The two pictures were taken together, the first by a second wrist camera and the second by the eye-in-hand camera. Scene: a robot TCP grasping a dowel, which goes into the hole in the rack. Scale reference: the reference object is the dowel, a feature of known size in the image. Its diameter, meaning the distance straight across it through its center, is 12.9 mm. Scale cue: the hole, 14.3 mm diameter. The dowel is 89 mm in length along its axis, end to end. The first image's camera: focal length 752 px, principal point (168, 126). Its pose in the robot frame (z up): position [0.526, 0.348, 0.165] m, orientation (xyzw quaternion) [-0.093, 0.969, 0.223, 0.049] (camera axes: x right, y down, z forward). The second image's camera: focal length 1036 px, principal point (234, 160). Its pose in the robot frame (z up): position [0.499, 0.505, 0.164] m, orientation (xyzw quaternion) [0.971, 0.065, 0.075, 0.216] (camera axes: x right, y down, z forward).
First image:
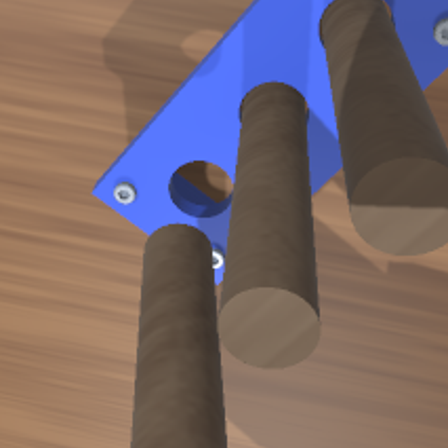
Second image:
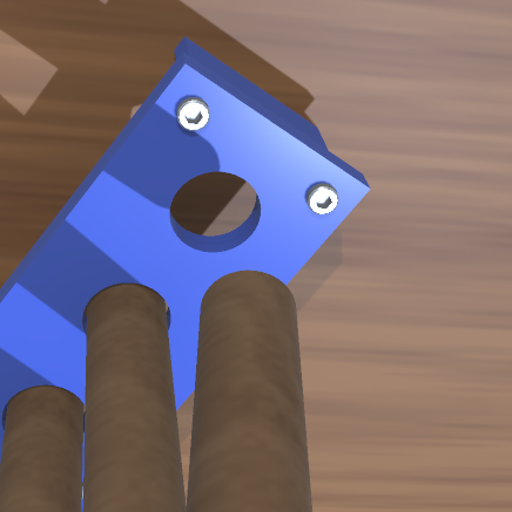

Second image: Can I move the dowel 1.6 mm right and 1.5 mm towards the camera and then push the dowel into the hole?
Not yet. That move goes the wrong way. Swing the dowel's tail end 7° right, pivoting on its tip. Move the dowel 1.6 mm left and 1.5 mm towards the camera. Then guide it straight in.
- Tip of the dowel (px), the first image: (178, 252)
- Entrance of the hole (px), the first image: (201, 189)
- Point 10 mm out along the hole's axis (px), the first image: (196, 214)
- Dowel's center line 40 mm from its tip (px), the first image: (178, 421)
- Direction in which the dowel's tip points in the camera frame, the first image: [0.01, -0.43, 0.90]
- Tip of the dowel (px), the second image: (248, 311)
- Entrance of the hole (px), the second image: (215, 212)
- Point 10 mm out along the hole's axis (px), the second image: (222, 245)
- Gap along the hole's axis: 25.8 mm
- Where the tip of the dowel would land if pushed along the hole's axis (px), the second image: (227, 219)
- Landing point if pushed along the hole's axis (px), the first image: (192, 184)
